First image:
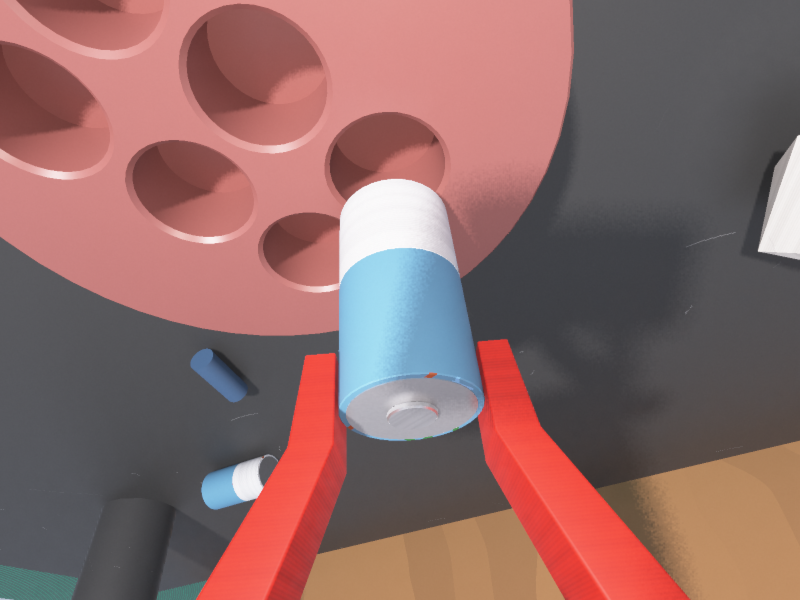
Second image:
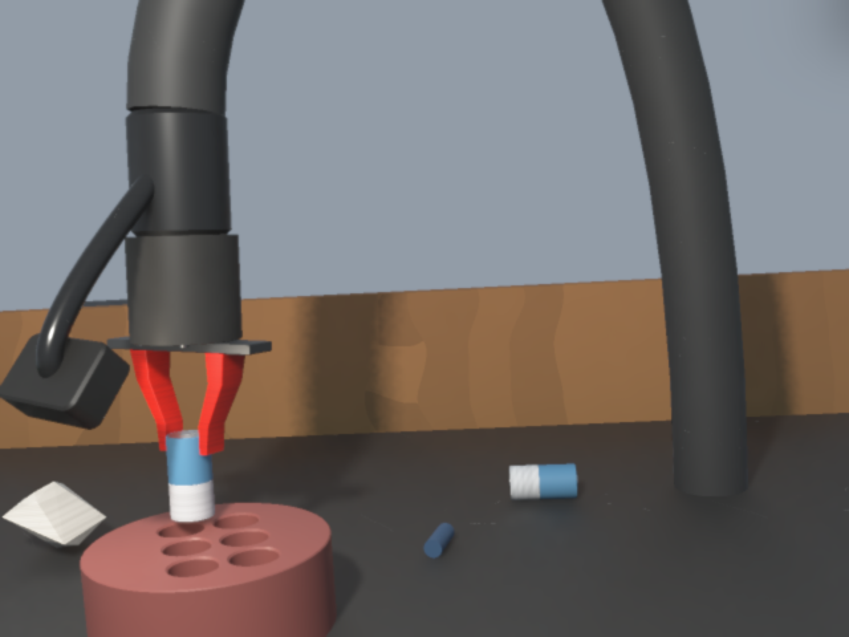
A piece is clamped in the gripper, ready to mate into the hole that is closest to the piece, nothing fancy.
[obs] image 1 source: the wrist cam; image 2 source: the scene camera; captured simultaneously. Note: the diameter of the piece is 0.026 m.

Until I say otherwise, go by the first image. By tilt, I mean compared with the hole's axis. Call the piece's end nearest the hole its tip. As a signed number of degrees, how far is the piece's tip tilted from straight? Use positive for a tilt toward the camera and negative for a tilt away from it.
+2°

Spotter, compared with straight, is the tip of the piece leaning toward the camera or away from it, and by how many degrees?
Toward the camera, 2°

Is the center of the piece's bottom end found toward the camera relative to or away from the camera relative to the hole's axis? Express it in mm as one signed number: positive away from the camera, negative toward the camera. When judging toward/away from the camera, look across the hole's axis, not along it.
11.2

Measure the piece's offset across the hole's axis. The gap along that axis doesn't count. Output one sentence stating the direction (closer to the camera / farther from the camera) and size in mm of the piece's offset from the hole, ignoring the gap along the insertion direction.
The piece is 11.2 mm farther from the camera.
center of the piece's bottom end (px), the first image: (393, 222)
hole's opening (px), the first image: (388, 172)
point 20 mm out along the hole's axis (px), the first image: (392, 228)
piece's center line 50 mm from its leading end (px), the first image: (412, 412)
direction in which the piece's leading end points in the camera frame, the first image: [-0.07, -0.77, 0.63]
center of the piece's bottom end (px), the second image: (193, 515)
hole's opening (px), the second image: (181, 529)
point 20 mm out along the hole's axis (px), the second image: (178, 496)
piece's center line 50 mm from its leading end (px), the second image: (187, 434)
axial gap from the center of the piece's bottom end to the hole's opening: 4.5 mm
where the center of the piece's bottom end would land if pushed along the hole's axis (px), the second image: (193, 523)
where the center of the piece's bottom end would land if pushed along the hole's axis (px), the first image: (392, 210)
